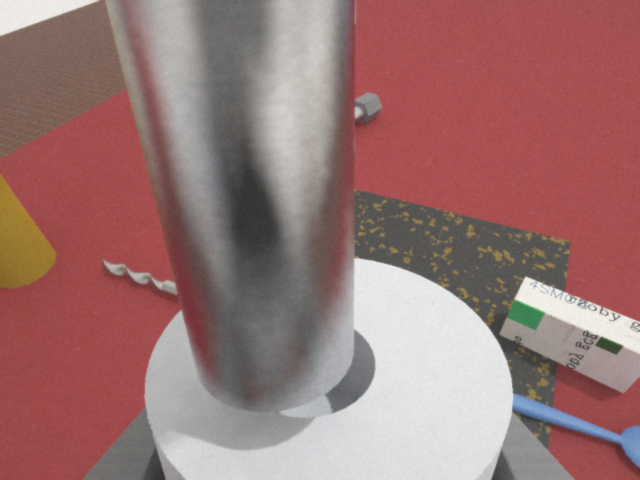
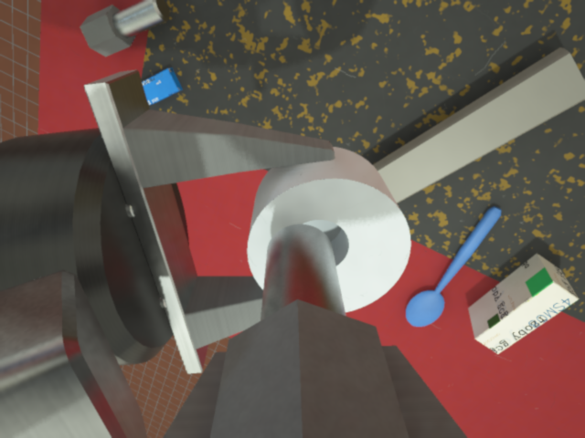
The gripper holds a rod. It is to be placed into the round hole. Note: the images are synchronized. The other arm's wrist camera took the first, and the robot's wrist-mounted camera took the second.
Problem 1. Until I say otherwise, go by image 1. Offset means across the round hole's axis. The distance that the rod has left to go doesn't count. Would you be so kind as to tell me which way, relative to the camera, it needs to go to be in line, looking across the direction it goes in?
Away from the camera
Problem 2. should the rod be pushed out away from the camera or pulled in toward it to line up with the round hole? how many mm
pushed out away from the camera, 4.8 mm
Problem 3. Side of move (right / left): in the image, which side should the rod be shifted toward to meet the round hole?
Right
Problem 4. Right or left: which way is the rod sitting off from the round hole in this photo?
left
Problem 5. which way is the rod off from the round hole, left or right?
left
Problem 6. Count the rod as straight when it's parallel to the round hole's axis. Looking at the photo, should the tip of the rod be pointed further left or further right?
It should be pointed further left.
